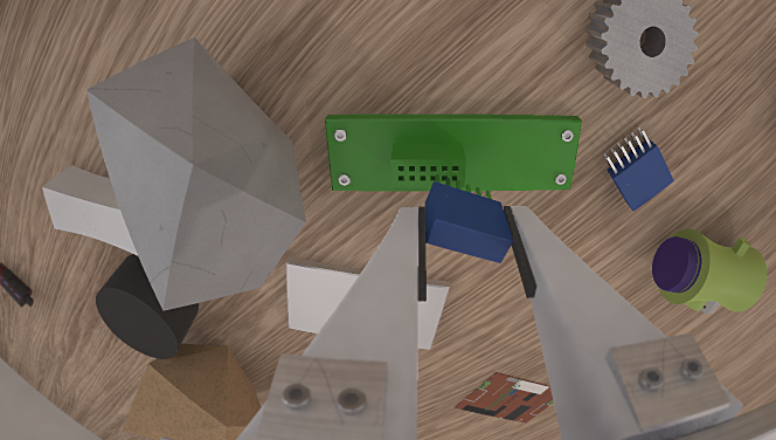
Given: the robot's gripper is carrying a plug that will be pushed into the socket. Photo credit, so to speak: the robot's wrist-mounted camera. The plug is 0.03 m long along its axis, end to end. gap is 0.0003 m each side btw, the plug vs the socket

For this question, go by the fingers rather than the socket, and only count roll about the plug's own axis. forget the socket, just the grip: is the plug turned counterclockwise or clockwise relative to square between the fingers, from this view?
clockwise
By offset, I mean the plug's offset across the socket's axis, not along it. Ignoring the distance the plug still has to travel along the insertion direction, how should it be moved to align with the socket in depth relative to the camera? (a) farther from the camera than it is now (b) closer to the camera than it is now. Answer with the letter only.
b
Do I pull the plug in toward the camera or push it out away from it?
Pull it in toward the camera, 5 mm.
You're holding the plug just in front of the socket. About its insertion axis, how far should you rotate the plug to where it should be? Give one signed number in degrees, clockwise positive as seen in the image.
-20°
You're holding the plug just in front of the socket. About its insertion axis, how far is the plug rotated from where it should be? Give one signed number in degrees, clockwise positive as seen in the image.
+20°
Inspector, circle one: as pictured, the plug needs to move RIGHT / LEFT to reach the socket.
Left
